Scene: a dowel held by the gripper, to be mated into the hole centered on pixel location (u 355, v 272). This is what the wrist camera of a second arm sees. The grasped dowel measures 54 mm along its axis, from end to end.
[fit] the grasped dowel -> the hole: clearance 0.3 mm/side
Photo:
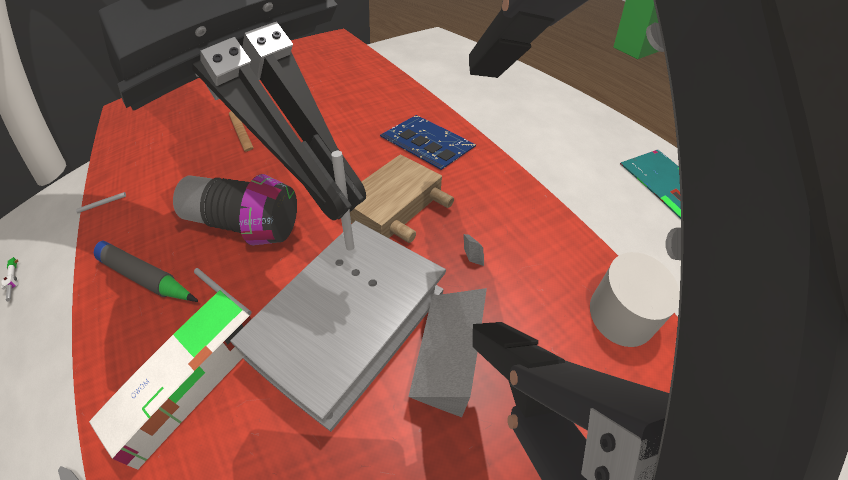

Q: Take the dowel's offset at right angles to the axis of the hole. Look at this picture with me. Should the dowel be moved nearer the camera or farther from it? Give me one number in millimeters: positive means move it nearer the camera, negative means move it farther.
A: -4.4 mm
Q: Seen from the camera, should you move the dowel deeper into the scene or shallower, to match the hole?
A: Deeper
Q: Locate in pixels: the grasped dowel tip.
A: (350, 247)
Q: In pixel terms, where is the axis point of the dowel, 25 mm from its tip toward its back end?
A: (344, 209)
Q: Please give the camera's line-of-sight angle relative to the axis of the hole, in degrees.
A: 37.5
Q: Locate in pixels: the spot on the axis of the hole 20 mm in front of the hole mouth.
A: (351, 248)
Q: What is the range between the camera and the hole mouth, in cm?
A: 21.5 cm
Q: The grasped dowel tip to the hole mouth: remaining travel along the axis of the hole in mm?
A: 25.8 mm
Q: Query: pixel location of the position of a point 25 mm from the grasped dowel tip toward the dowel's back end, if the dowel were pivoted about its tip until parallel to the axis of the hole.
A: (344, 209)
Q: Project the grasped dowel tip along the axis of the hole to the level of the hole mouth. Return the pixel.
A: (355, 279)
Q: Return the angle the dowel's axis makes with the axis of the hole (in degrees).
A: 0.0
